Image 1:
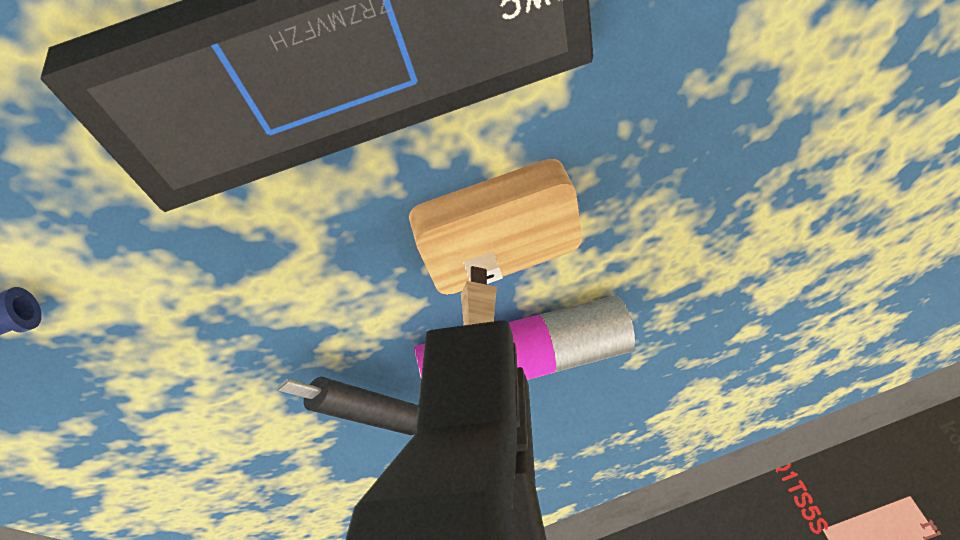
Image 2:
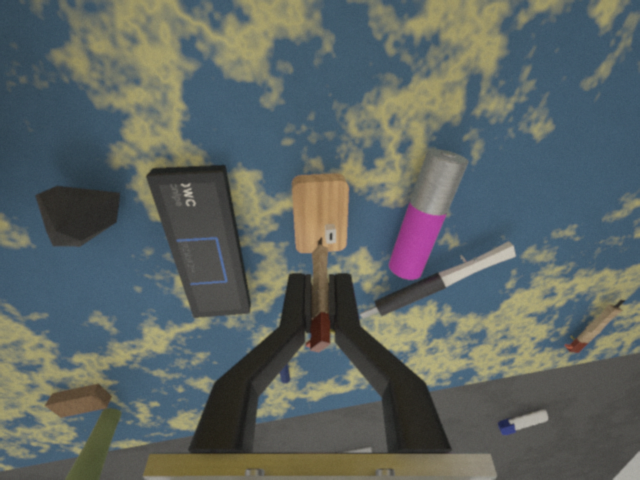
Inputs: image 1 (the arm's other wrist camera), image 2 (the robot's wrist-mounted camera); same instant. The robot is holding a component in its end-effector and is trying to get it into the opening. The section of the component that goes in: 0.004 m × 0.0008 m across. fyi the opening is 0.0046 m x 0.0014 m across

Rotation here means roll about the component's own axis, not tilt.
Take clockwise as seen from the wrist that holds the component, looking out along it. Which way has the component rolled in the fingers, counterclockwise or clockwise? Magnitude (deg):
clockwise, 30 degrees
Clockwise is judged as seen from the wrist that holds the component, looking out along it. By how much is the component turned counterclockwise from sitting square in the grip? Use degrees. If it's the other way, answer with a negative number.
-30
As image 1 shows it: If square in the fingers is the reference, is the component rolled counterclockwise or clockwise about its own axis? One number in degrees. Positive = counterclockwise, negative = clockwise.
-30
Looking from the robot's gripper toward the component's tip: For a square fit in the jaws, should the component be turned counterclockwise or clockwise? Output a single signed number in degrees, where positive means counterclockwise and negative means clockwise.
30
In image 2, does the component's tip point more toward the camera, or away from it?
away
